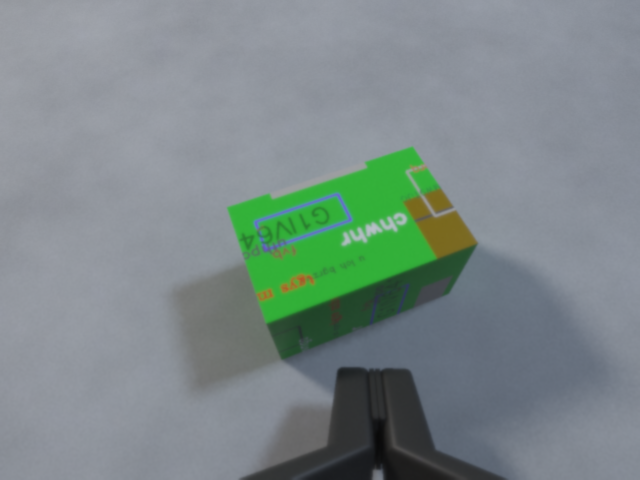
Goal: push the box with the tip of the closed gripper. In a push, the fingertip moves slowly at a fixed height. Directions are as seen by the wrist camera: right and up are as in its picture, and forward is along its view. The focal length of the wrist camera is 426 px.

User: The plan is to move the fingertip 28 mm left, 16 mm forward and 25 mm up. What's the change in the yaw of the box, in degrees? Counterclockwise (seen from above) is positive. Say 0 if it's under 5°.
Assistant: -31

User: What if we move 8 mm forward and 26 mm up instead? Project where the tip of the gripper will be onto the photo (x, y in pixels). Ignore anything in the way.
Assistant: [369, 299]

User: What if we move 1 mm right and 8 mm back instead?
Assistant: [380, 404]

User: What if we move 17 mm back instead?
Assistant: [381, 418]
